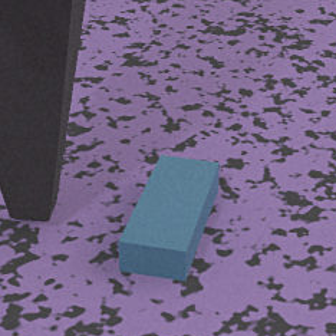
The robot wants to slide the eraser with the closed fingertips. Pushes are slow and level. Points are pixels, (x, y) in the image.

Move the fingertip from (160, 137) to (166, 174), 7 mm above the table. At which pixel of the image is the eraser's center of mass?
(172, 213)

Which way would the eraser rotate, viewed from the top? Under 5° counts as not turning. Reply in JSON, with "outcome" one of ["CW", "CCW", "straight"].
{"outcome": "straight"}
